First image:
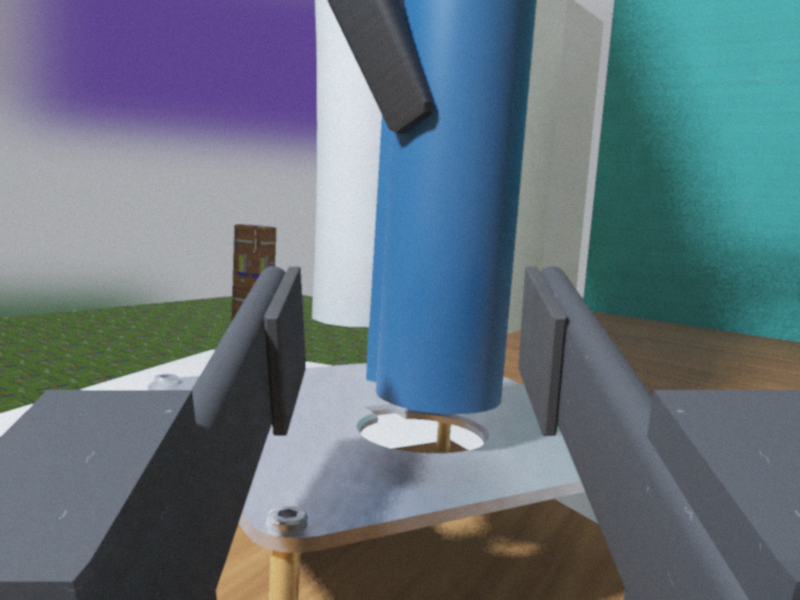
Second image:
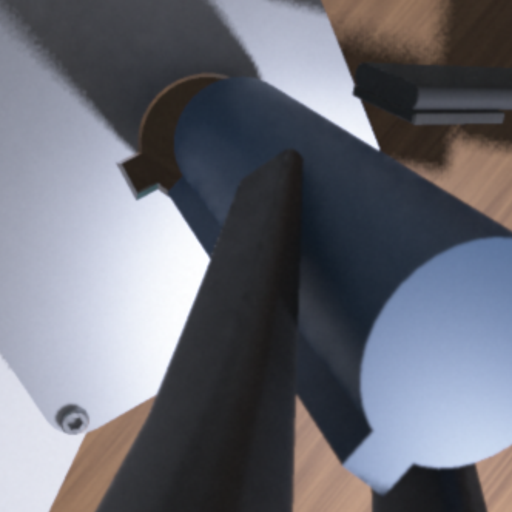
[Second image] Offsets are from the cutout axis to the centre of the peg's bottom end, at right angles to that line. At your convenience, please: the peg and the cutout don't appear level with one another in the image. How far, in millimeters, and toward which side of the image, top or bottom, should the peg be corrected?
Toward the bottom, 2.1 mm
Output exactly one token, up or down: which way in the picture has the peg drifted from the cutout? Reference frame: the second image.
up
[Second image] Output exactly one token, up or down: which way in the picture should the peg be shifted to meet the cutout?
down
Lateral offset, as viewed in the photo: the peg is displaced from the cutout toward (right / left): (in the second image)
Right
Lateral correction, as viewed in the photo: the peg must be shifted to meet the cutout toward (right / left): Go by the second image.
Left
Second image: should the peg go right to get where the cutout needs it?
no
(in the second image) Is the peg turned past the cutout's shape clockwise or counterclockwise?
counterclockwise
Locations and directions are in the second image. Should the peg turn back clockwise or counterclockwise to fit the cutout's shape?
clockwise
